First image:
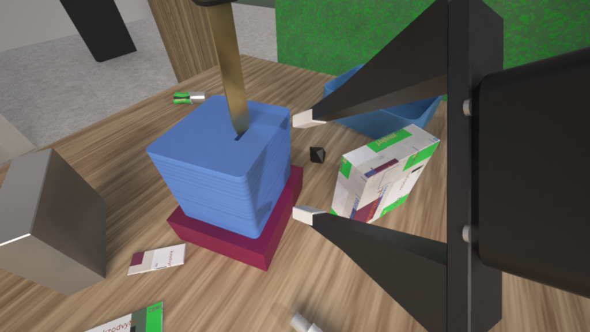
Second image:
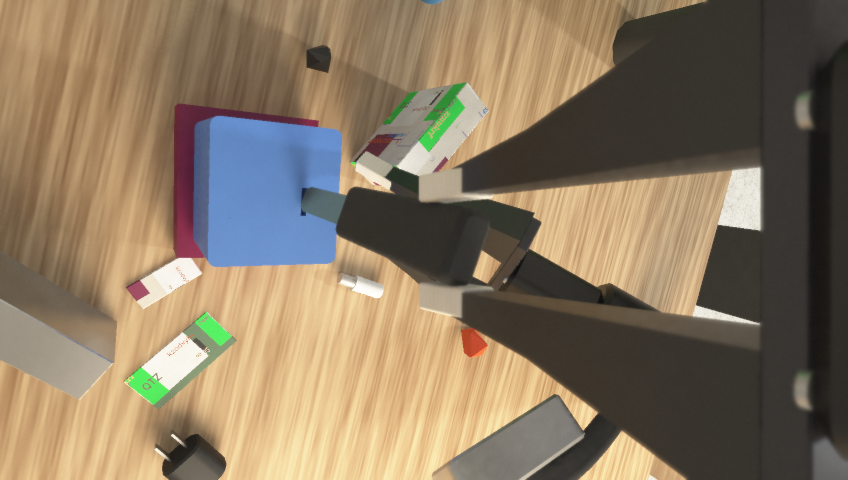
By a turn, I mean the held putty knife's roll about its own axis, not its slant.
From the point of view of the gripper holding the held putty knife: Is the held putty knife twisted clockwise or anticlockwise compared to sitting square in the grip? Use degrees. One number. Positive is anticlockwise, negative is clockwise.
-17
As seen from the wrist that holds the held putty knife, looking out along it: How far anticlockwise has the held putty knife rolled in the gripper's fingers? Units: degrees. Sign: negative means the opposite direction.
-17
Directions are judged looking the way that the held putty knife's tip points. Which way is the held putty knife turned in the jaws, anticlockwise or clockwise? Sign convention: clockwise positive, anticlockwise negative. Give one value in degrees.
17
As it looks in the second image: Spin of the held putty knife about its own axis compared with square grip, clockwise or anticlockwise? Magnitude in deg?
clockwise, 17°
